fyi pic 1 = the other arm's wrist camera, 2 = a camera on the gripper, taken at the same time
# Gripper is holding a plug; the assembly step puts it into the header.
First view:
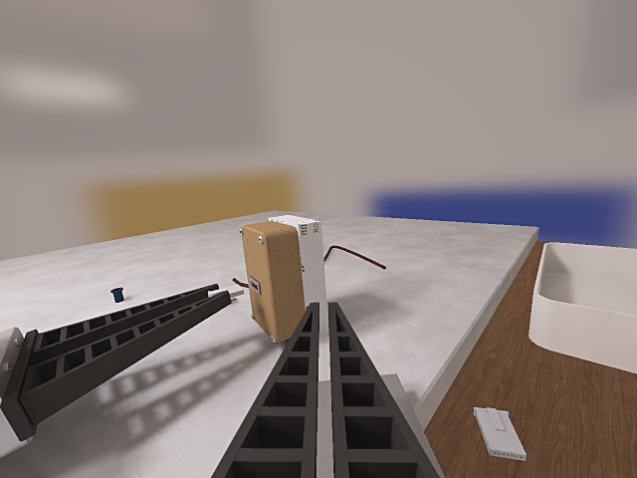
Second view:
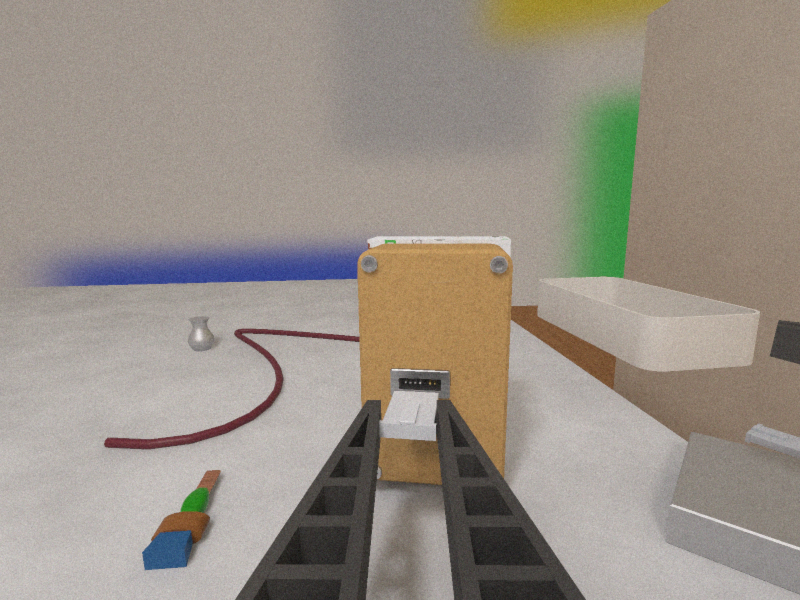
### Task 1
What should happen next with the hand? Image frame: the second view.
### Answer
It's lined up and straight, so push it straight in.
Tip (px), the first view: [241, 288]
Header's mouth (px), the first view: [254, 285]
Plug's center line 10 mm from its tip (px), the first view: [230, 291]
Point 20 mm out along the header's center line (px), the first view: [233, 291]
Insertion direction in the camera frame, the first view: [0.83, -0.18, 0.52]
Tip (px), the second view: [416, 397]
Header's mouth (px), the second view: [419, 384]
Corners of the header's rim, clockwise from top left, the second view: [398, 377], [441, 379], [441, 391], [398, 389]
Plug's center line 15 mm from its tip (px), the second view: [411, 414]
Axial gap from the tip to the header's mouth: 12.6 mm
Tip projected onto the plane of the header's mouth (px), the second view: [419, 384]
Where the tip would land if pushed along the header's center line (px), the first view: [254, 285]
